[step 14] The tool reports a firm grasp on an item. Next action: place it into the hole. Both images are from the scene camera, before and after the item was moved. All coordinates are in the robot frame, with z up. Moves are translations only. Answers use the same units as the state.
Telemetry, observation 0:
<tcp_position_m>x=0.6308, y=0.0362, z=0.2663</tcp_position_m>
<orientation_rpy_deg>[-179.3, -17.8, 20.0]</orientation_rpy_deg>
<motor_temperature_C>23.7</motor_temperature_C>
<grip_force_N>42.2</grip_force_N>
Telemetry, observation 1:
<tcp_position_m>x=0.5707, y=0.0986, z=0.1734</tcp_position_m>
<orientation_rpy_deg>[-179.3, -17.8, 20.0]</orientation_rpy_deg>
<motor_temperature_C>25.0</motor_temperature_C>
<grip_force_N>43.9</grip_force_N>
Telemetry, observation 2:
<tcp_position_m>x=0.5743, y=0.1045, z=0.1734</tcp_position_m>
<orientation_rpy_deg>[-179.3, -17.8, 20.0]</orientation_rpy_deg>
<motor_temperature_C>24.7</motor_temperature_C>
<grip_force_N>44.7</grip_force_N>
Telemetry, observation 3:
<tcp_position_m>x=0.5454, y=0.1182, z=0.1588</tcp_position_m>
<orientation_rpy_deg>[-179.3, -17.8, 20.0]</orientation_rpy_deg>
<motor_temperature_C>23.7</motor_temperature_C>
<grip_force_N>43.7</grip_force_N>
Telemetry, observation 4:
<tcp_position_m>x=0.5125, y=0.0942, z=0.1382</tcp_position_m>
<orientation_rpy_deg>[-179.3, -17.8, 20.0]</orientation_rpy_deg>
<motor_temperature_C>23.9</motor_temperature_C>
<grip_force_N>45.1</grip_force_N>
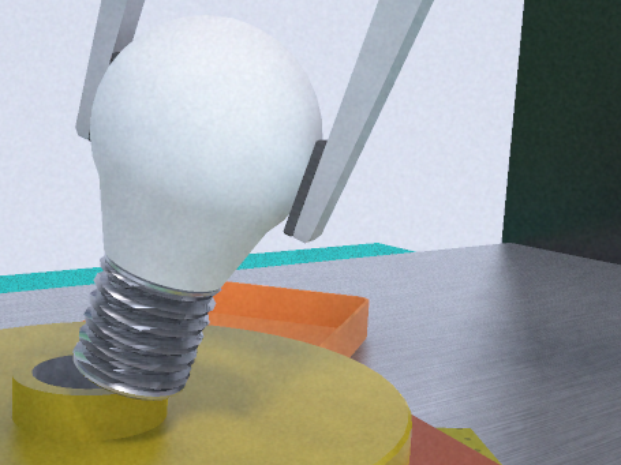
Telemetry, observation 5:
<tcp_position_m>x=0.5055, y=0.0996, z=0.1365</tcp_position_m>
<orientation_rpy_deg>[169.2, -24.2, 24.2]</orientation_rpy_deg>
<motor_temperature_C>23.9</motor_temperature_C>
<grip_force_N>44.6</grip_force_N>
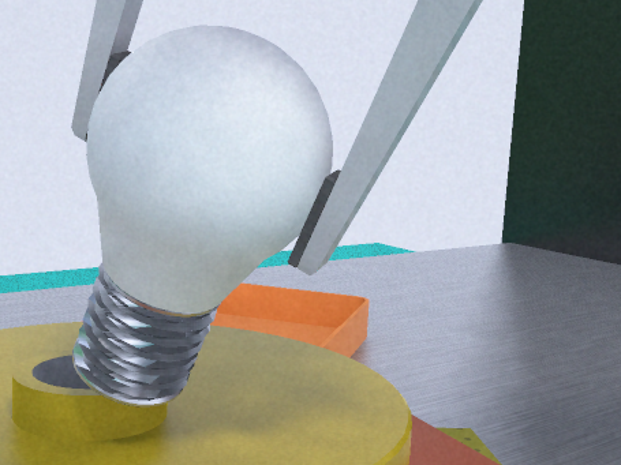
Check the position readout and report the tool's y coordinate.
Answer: 0.0996 m
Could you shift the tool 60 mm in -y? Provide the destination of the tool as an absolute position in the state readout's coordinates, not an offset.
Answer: x=0.5055, y=0.0396, z=0.1365
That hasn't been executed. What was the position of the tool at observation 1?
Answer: x=0.5707, y=0.0986, z=0.1734
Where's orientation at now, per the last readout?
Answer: [169.2, -24.2, 24.2]
